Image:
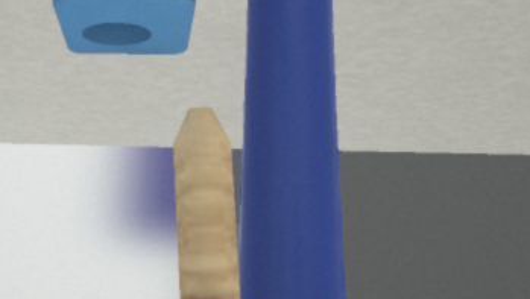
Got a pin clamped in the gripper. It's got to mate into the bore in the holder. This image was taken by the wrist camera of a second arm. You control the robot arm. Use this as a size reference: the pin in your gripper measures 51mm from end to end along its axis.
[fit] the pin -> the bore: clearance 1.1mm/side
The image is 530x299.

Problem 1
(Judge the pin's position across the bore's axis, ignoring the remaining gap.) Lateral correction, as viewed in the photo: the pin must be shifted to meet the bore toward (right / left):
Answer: Left
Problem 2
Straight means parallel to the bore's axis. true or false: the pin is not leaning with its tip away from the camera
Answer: true
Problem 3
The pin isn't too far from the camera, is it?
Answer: Yes, it is.
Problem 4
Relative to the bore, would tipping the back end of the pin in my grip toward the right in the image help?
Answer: No
